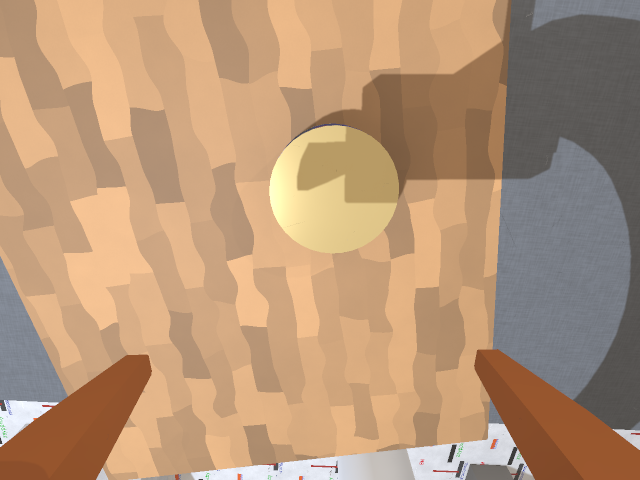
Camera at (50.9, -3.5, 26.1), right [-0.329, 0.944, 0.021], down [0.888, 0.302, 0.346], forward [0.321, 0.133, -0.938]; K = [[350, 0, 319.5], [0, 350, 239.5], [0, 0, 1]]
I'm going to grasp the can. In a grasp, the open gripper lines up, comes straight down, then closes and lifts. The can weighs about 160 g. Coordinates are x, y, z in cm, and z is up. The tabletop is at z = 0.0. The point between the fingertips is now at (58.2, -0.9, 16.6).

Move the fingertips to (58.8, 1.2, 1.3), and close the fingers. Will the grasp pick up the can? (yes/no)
no
